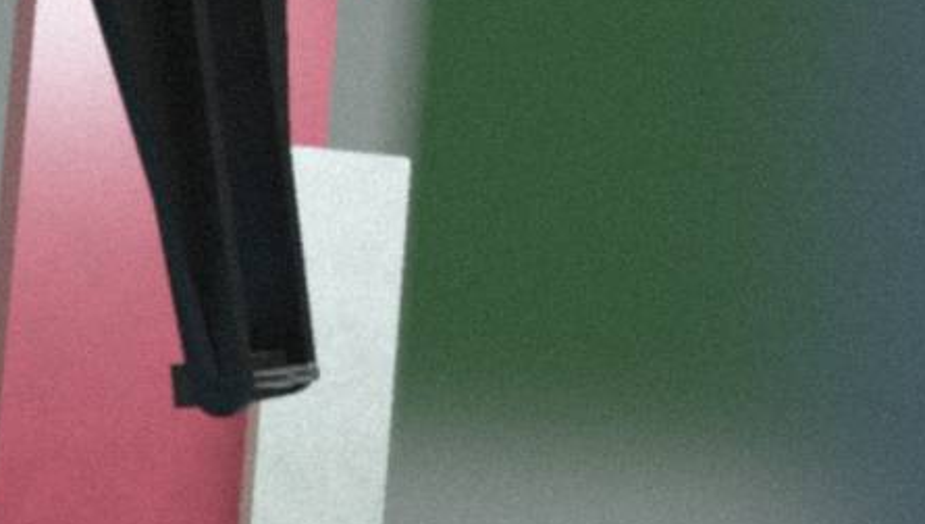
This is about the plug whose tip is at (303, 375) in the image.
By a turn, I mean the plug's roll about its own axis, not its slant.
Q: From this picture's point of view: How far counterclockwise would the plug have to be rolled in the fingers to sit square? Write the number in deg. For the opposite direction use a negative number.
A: 5
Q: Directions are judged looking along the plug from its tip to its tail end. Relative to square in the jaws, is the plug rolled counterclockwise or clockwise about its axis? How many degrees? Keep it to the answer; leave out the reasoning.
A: clockwise, 5°
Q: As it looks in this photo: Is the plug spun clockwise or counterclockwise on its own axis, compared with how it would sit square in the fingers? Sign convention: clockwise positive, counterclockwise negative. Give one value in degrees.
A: 5
